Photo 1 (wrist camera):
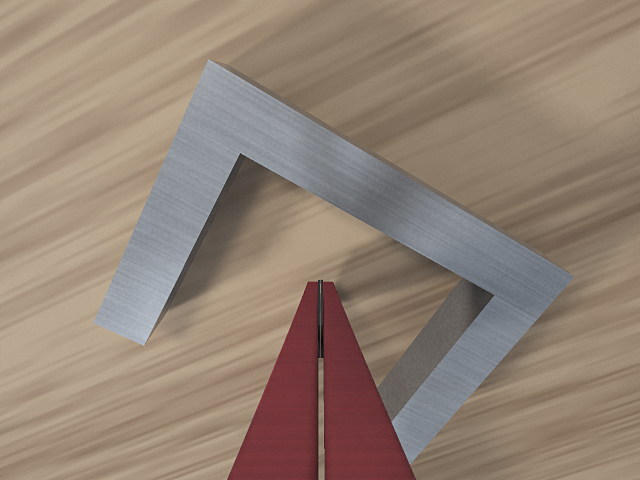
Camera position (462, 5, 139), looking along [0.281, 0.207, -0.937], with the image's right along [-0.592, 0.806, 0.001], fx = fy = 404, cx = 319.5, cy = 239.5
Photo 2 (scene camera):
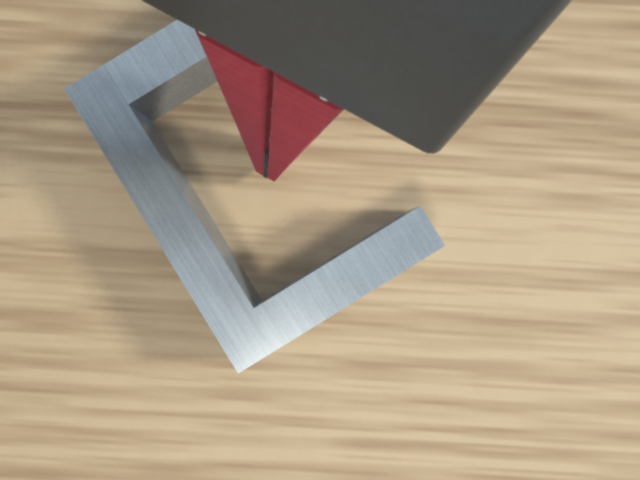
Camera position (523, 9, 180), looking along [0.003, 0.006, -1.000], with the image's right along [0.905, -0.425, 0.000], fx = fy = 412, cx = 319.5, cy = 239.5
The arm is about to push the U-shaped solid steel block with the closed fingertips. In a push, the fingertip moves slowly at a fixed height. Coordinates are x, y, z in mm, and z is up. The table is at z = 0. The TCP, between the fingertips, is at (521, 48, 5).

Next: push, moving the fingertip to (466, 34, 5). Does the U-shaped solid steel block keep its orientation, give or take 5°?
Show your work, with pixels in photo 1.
The push goes from (320, 296) to (383, 155).
In photo 1, it goes mostly up.
The center of mass is at (346, 256). Projected to the push's height, it's at (345, 250).
The push's line passes through the center of mass.
Pushing up, through the center of mass, slides it with almost no turn.
Answer: Yes
